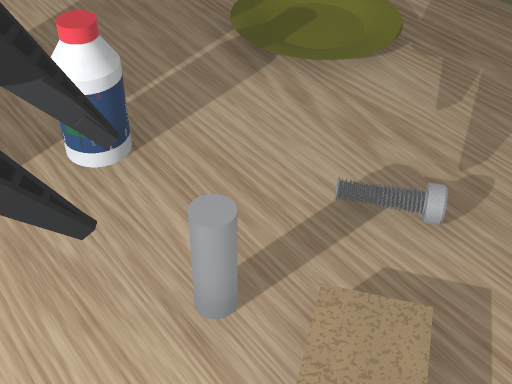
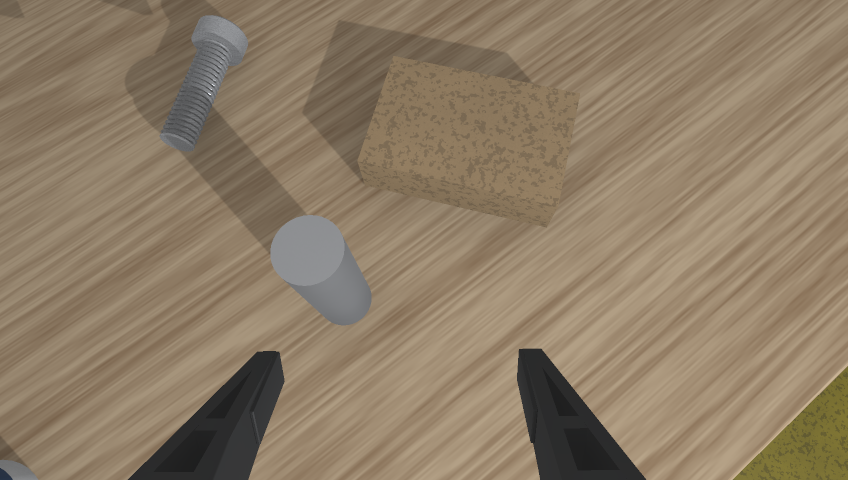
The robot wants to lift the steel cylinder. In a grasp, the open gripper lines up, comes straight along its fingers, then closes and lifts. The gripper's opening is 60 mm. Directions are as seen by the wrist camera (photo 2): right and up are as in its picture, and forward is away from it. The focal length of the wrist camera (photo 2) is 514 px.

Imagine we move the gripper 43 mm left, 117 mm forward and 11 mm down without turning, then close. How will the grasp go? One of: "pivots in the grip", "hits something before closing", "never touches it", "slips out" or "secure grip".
never touches it

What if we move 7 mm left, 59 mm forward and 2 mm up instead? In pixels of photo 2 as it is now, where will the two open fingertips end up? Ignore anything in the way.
(308, 320) and (470, 319)

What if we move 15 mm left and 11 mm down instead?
(222, 408) and (456, 406)
